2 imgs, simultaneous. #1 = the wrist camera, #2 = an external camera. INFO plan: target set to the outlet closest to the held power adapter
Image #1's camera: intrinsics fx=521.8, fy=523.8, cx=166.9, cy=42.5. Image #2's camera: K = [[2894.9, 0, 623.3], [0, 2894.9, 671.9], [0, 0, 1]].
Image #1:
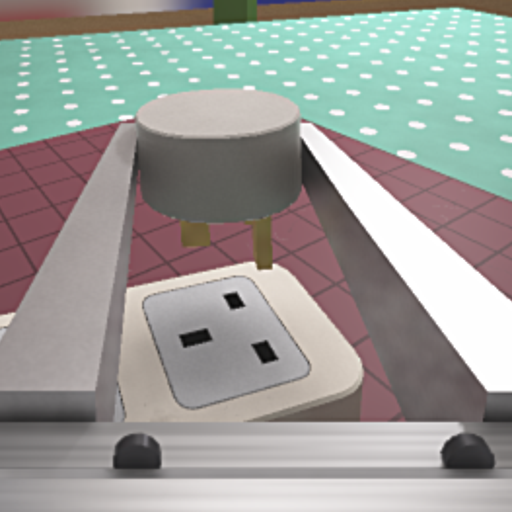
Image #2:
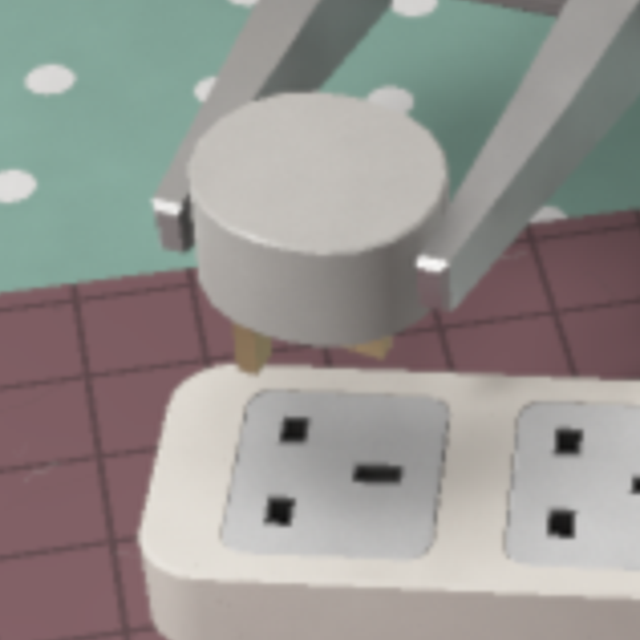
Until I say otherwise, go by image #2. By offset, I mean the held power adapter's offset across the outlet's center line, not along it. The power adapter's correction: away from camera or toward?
Toward the camera.
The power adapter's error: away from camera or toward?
Away from the camera.
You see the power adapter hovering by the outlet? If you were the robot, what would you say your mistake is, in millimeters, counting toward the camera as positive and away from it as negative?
-2.2 mm
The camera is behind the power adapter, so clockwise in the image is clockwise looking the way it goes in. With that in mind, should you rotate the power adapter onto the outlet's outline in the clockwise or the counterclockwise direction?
Rotate it in the counterclockwise direction.
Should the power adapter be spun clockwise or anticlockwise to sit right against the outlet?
anticlockwise
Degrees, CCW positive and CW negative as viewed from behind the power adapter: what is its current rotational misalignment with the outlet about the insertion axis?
-16.4°
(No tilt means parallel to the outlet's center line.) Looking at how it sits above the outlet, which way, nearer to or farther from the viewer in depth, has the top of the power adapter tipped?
Toward the viewer
